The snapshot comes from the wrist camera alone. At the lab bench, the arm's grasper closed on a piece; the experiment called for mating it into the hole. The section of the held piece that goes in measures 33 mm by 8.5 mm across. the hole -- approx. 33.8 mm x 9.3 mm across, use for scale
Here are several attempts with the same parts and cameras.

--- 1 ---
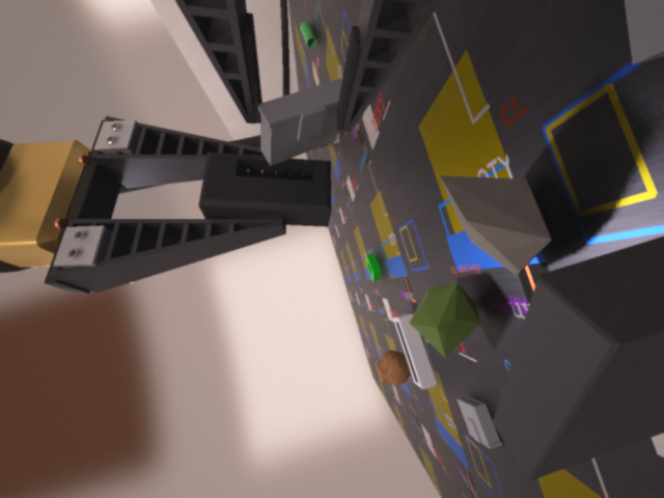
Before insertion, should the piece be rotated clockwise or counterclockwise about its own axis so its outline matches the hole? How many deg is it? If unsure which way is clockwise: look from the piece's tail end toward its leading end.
Clockwise, 31°

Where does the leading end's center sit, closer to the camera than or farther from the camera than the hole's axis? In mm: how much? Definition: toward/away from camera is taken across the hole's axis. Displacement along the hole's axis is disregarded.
Farther, 10 mm

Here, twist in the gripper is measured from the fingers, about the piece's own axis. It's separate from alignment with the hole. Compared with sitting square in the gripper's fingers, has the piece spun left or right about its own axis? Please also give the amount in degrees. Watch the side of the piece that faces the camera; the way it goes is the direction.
Right, 31°

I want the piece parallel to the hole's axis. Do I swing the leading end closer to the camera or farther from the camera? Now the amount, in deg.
Closer, 5°

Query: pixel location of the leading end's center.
(299, 145)

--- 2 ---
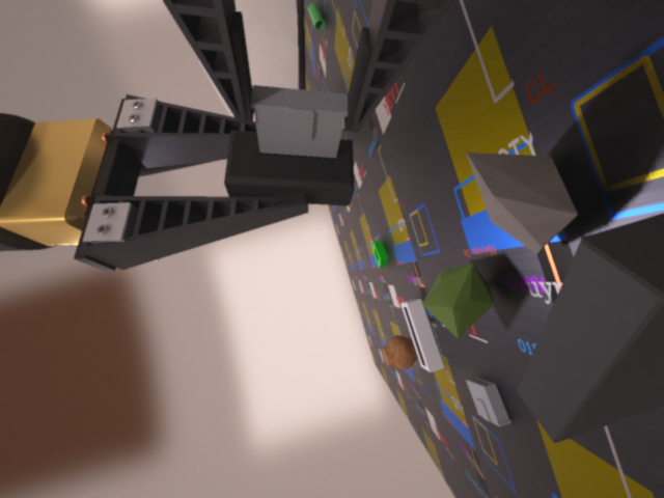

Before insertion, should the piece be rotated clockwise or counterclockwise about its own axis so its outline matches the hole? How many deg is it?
0°

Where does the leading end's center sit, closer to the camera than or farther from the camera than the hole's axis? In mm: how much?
0 mm

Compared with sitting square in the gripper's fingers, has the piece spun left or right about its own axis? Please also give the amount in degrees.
0°

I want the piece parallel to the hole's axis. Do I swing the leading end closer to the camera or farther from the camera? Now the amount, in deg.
0°

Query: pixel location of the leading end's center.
(298, 147)

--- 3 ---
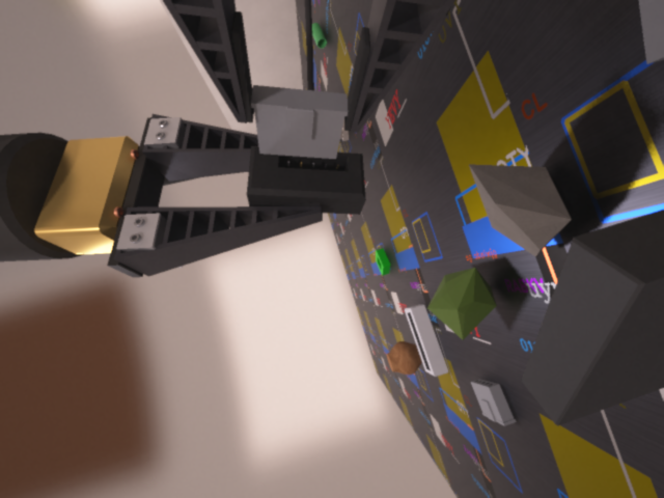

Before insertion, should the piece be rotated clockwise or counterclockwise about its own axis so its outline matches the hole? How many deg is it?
0°

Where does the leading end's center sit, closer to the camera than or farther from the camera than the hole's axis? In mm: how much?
Closer, 3 mm

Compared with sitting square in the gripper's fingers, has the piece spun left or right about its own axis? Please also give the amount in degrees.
0°

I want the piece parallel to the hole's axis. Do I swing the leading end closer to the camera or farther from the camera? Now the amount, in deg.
0°

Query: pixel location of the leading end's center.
(298, 149)
